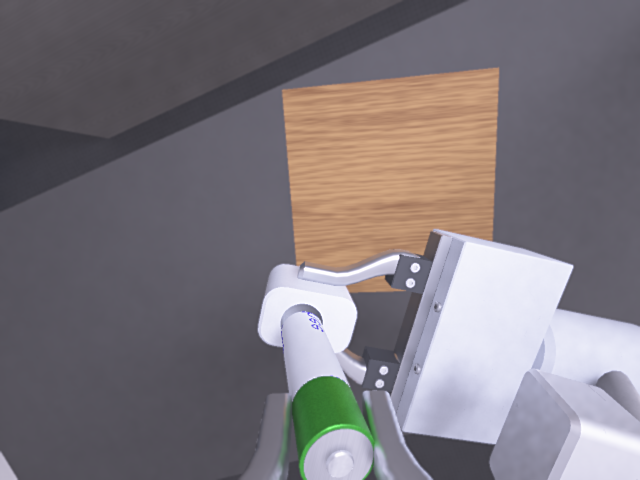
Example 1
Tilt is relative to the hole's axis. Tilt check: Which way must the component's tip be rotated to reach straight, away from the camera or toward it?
The tip must be rotated 3° toward the camera.
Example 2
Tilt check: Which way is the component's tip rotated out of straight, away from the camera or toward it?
The tip is rotated 3° away from the camera.
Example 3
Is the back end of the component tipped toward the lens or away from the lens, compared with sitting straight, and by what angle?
Toward the lens, 3°
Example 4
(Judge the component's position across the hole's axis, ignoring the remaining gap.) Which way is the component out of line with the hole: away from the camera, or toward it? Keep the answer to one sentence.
It is out of line away from the camera.
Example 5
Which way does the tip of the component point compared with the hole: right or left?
Left
